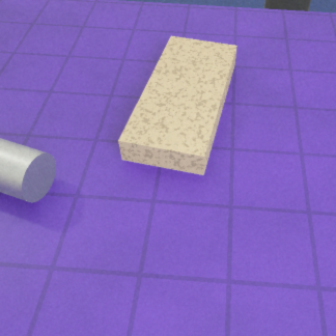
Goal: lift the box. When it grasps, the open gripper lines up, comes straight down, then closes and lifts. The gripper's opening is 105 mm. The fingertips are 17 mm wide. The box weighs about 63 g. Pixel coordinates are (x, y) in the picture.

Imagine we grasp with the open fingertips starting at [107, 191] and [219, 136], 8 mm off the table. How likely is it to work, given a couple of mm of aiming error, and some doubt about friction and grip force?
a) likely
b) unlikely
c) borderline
b
